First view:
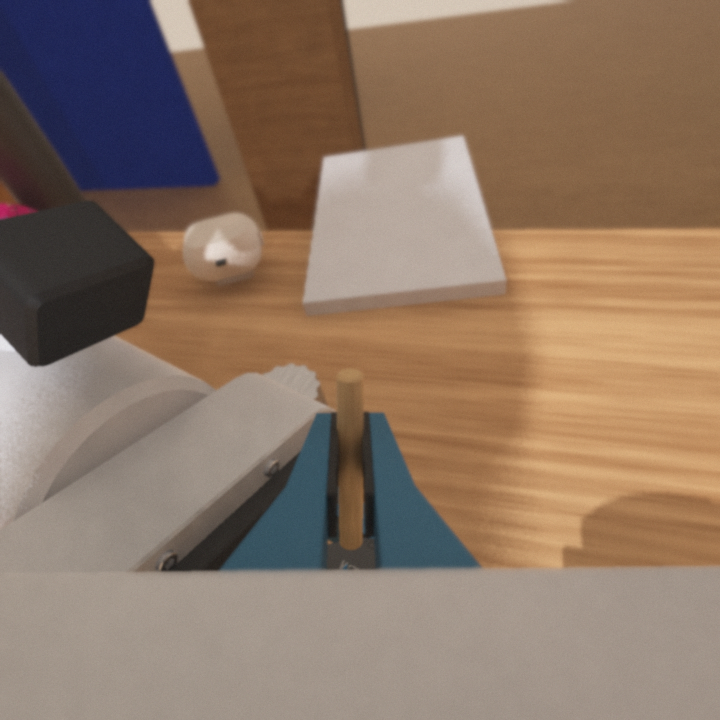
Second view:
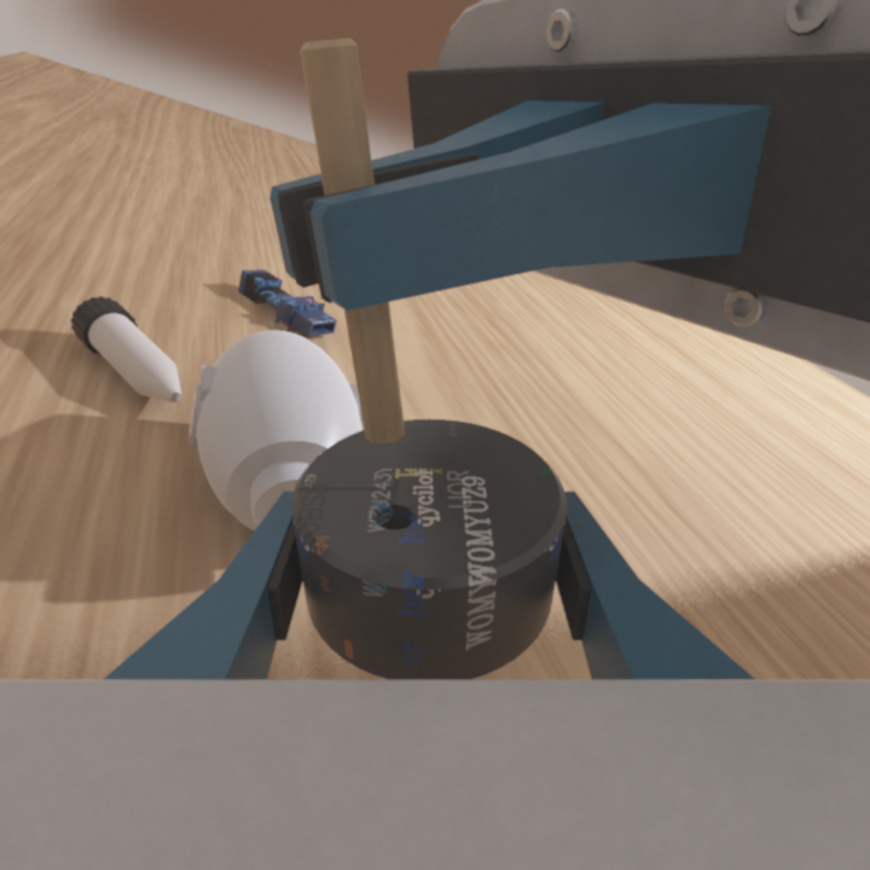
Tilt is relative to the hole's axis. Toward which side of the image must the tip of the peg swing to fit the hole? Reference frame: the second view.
Left
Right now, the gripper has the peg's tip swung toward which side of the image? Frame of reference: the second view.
Right
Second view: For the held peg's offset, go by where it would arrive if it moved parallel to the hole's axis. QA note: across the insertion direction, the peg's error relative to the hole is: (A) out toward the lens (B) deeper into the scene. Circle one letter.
B
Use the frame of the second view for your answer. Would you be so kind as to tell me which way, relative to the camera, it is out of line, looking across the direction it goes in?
Away from the camera
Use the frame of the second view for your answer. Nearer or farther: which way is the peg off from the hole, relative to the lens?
Farther
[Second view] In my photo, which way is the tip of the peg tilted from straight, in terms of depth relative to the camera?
Away from the camera
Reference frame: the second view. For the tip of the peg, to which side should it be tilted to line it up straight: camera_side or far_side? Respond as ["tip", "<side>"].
["tip", "camera_side"]
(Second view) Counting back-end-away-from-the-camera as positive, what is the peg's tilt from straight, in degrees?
-1.7 degrees
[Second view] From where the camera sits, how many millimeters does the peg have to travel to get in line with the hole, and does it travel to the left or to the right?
0.8 mm, to the right
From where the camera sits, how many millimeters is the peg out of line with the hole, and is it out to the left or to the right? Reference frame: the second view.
0.8 mm, to the left
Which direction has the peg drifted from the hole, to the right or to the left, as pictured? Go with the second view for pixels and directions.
It has drifted to the left.
